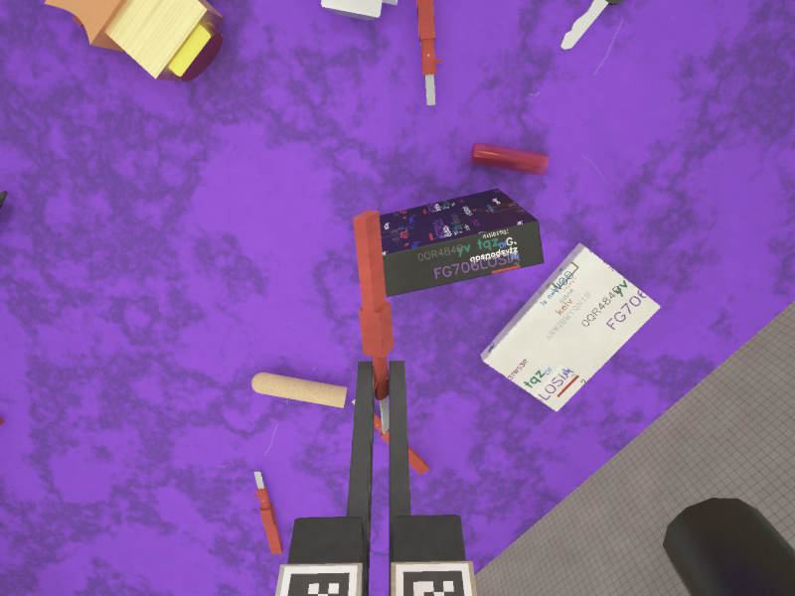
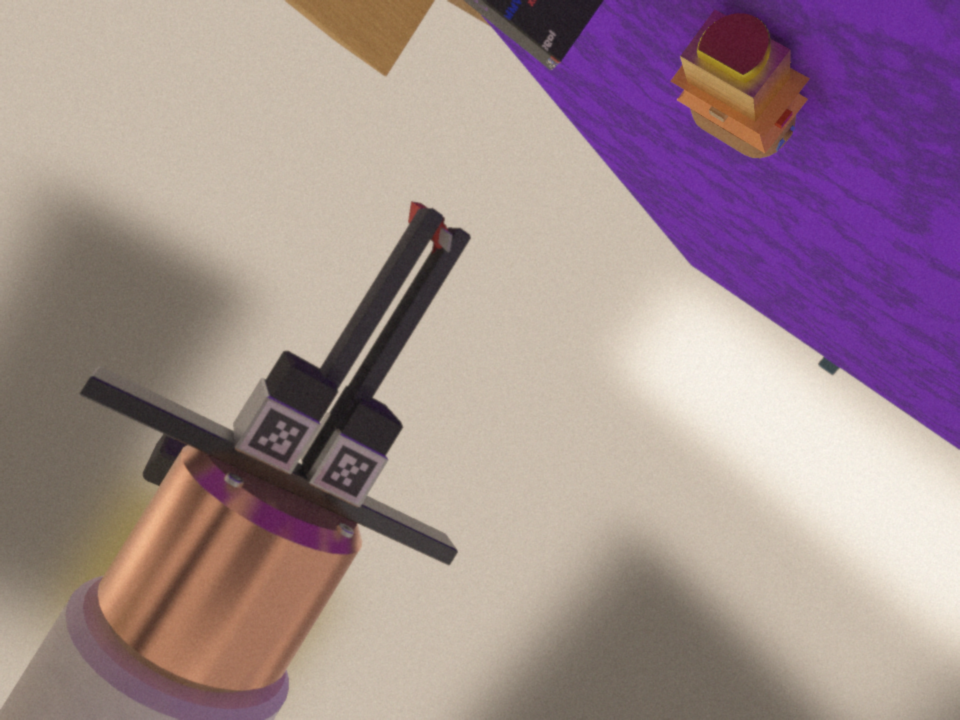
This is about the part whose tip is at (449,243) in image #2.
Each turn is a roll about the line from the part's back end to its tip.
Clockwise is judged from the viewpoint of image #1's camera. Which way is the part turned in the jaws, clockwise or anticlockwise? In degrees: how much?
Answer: 26° clockwise
